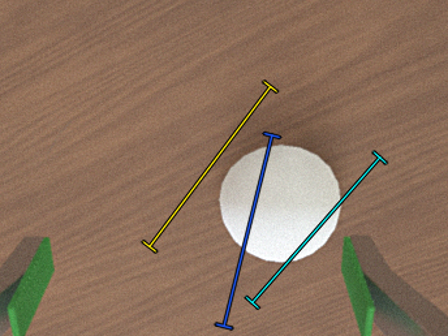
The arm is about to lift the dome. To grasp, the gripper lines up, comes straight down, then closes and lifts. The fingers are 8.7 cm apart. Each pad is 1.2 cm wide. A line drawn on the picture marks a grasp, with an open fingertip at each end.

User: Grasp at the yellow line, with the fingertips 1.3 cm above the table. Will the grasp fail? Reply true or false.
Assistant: true
